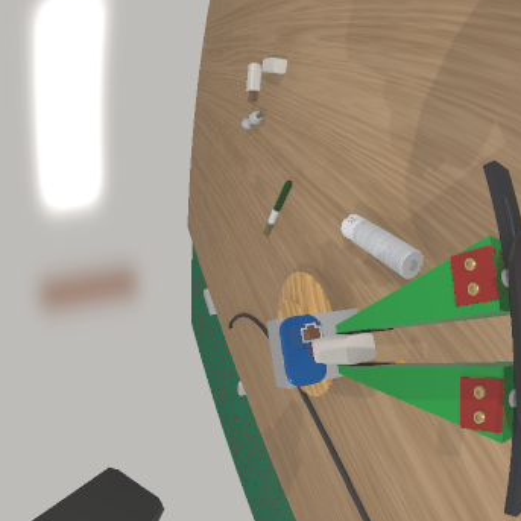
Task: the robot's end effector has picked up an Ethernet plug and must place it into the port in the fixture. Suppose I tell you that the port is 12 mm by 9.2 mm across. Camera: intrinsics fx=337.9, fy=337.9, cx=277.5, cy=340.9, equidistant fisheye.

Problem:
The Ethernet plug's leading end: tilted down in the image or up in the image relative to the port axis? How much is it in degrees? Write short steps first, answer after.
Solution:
Leading end at [315, 349]
50 mm back along its center line: [358, 348]
If it were straight, that would be at [360, 347]
The difference has a component of 0.6 px down in the image
At about 1.99 px/mm, that's 0.6 / 1.99 = 0.3 mm
Its back end leans asin(0.3 / 50) = 0° that way
Final answer: 0°

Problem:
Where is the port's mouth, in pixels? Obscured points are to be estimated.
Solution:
[311, 334]

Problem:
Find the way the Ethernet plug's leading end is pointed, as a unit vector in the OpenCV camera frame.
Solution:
[-0.33, 0.04, 0.94]

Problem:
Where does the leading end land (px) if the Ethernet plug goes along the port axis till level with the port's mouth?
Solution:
[314, 349]
